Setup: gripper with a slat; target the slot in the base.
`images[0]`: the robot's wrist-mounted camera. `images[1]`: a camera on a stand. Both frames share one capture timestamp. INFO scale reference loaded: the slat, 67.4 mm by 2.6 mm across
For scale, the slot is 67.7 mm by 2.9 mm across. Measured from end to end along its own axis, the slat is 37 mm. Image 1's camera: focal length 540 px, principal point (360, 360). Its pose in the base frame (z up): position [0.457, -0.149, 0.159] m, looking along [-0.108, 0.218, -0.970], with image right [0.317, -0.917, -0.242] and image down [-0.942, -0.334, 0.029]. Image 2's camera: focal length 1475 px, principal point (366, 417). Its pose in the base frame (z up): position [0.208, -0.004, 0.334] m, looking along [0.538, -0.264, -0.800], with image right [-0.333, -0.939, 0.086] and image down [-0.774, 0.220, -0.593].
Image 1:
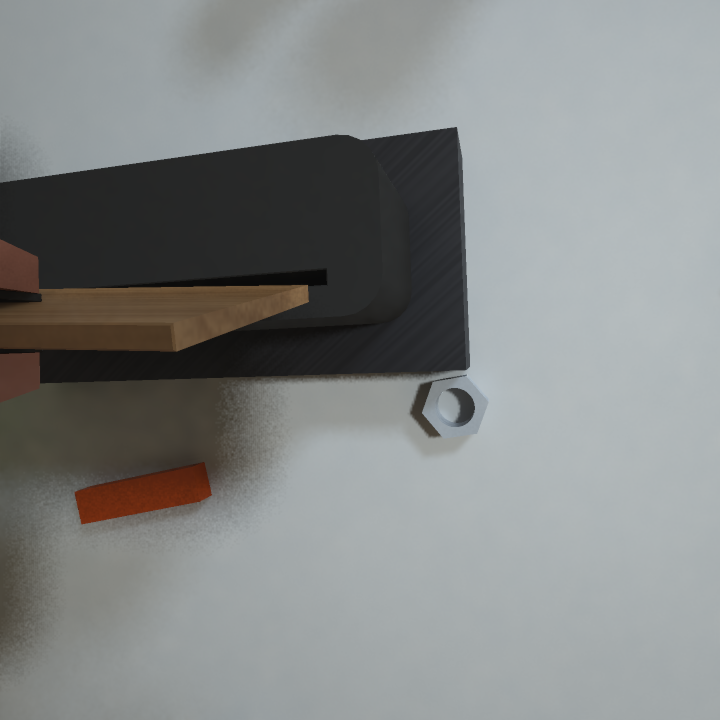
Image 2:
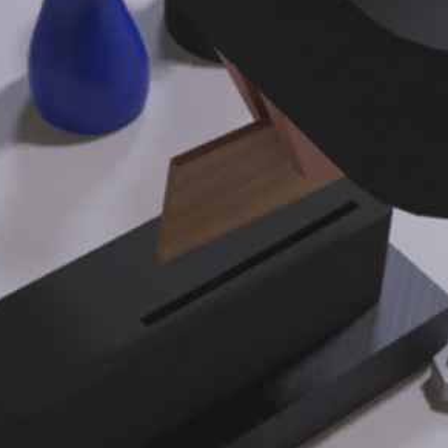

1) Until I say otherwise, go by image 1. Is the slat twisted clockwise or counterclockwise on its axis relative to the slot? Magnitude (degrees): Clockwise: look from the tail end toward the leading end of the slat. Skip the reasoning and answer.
Clockwise, 3°

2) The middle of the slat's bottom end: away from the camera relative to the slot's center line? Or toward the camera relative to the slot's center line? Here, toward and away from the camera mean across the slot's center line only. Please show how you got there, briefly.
Image 1: leading end at (118, 295), slot at (170, 288)
Image 2: leading end at (277, 203), slot at (254, 260)
Let g be the gap along the axis, d the offset away from image 1's camera, and s the offset downward in image 1
s ≈ 2.6 mm
In image 1 it looks 7.9 mm out along the axis: 0.55 g + 0.83 d - 0.02 s = 7.9
In image 2 it looks 13.9 mm out along the axis: 0.68 g - 0.36 d - 0.65 s = 13.9
Solving: g = 20.7 mm, d = -4.2 mm
Answer: Toward

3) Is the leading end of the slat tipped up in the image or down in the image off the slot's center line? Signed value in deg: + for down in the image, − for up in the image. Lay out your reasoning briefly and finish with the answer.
Leading end at (118, 295)
20 mm back along its center line: (20, 311)
If it were straight, that would be at (16, 282)
The difference has a component of 28.7 px down in the image
At about 7.53 px/mm, that's 28.7 / 7.53 = 3.8 mm
Its tail end leans asin(3.8 / 20) = 11° that way, so its leading end points up in the image
Answer: -11

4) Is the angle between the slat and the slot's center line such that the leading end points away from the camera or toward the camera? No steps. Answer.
Away
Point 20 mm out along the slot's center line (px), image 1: (102, 277)
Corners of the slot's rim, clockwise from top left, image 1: (35, 292), (325, 269), (326, 284), (35, 305)
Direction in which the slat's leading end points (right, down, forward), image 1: [0.23, -0.22, 0.95]
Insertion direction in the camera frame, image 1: [0.24, -0.03, 0.97]
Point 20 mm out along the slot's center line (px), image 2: (256, 204)
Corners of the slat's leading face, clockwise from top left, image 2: (156, 255), (382, 148), (389, 155), (162, 264)
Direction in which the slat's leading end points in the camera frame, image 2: [-0.21, 0.46, 0.86]
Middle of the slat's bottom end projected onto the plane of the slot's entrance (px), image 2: (274, 262)
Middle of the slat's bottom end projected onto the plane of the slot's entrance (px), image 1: (186, 304)
